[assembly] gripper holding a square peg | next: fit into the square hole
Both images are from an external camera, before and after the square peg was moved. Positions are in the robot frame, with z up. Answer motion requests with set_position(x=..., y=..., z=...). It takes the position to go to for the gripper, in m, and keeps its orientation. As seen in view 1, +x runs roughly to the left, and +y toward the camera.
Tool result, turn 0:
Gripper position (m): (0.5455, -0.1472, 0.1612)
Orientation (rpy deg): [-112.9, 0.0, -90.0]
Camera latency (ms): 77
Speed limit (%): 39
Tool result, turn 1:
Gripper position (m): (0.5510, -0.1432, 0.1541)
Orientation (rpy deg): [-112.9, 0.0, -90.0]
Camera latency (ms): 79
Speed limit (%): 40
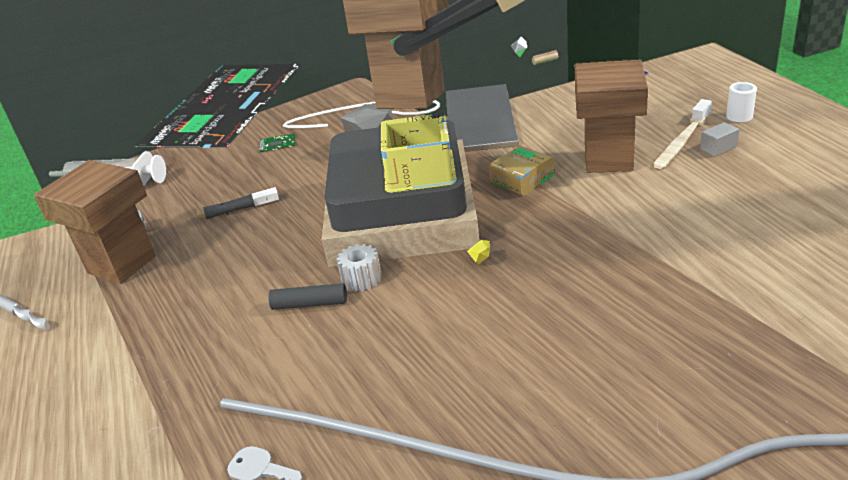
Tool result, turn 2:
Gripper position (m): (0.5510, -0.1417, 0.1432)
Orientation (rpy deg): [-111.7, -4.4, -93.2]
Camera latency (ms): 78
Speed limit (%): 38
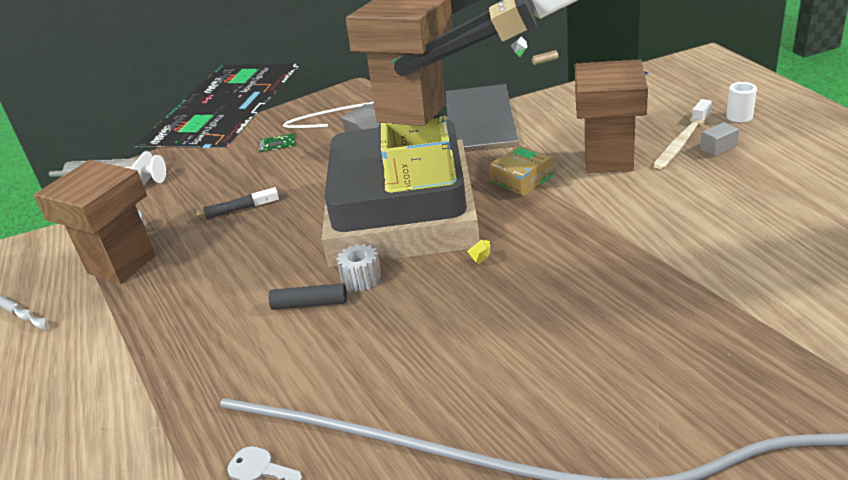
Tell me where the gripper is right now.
(0.5510, -0.1417, 0.1432)
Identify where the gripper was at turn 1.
(0.5510, -0.1432, 0.1541)
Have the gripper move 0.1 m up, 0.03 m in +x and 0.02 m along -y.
set_position(x=0.5810, y=-0.1617, z=0.2432)
